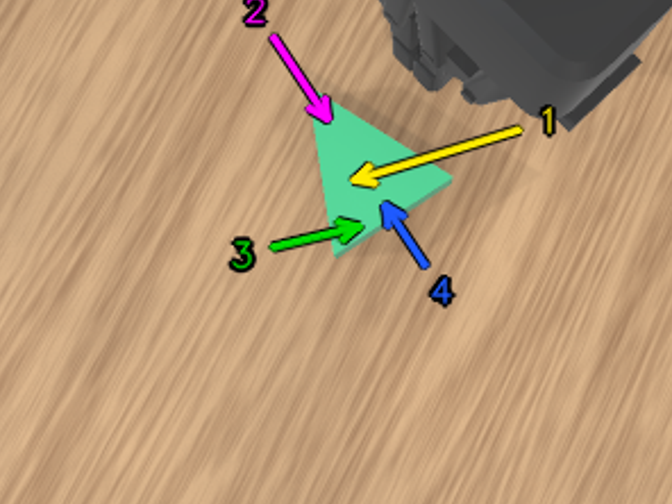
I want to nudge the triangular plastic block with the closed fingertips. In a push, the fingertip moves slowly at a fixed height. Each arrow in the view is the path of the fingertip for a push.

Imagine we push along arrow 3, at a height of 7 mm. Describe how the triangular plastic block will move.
It slides, and turns counterclockwise by about 30° (seen from above).
